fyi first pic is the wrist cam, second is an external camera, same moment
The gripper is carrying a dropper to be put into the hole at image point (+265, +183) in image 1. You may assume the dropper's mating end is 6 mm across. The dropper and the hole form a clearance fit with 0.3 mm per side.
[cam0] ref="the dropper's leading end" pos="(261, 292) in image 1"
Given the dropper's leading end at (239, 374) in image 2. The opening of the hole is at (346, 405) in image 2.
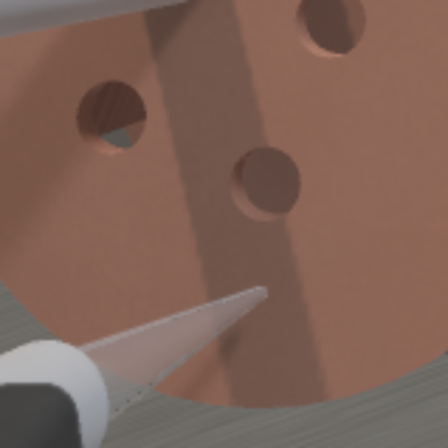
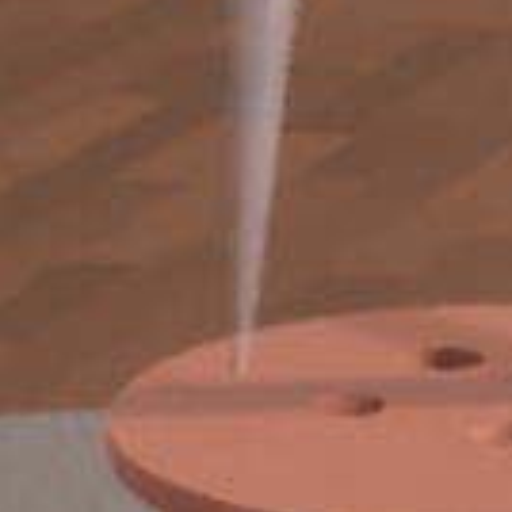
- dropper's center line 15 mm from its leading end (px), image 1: (185, 334)
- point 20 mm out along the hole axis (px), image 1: (168, 240)
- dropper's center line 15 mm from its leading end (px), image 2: (249, 200)
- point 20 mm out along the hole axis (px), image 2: (341, 171)
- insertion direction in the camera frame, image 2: [0.04, 0.98, 0.19]
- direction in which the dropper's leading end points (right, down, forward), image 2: [-0.05, 0.98, 0.18]
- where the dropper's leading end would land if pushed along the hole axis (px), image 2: (240, 403)
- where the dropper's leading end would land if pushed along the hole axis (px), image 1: (271, 284)

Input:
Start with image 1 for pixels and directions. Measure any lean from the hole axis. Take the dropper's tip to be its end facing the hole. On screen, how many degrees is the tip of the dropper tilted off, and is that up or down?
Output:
5°, down

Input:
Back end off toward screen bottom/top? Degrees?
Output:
Toward screen top, 5°

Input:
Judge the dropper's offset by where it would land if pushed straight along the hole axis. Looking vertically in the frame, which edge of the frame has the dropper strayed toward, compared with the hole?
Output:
The bottom edge

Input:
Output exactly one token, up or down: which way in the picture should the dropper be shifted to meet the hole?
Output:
up

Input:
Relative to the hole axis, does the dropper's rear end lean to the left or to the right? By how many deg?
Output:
left, 1°
